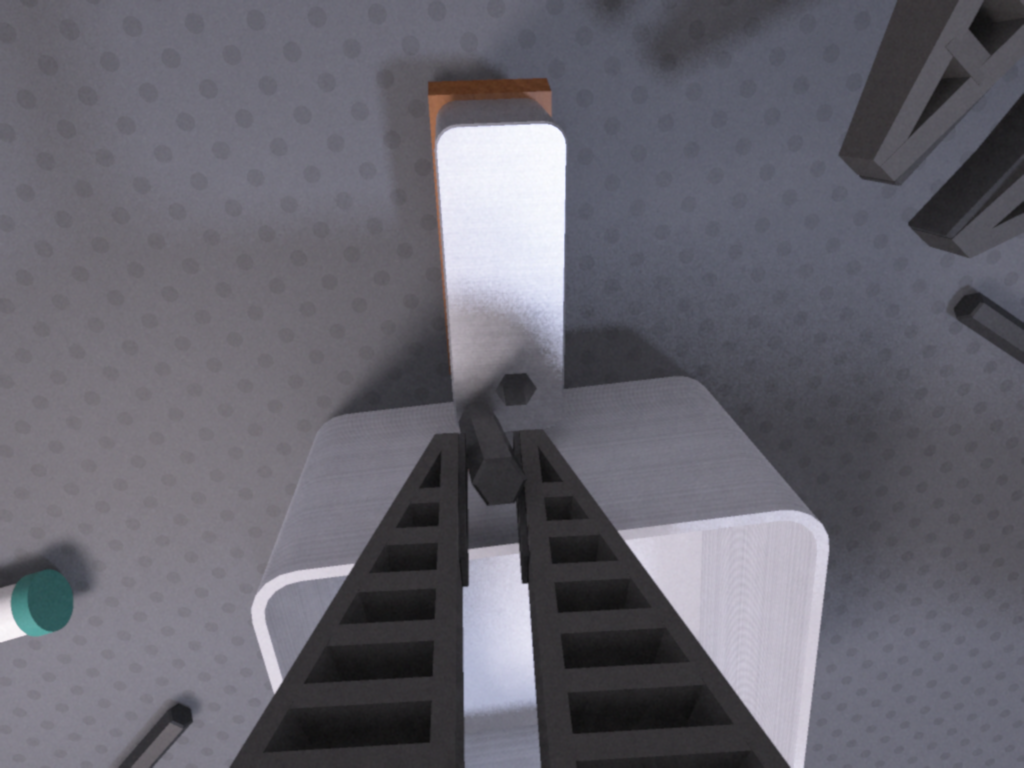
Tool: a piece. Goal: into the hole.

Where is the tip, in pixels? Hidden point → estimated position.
(477,419)
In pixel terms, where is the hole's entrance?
(515,389)
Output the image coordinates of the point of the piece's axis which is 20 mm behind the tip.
(484,440)
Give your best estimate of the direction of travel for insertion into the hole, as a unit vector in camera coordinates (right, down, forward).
[-0.09, -0.49, 0.87]
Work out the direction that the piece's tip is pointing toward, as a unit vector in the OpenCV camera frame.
[-0.12, -0.16, 0.98]
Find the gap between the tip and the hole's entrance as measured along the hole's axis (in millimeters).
1.4
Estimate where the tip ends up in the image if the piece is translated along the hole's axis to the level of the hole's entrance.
(477,416)
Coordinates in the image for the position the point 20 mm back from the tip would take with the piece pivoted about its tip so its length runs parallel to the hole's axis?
(482,470)
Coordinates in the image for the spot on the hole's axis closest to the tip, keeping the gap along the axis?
(516,392)
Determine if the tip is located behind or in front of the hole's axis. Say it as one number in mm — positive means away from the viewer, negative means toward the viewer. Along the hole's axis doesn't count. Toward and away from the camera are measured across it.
6.0
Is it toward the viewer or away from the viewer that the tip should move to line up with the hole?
toward
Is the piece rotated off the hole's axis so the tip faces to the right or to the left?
left
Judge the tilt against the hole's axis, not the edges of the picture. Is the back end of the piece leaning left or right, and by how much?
Right, 4°
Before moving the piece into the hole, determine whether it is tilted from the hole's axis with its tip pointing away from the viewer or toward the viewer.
away
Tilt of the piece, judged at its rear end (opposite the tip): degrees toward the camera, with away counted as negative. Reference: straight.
20°
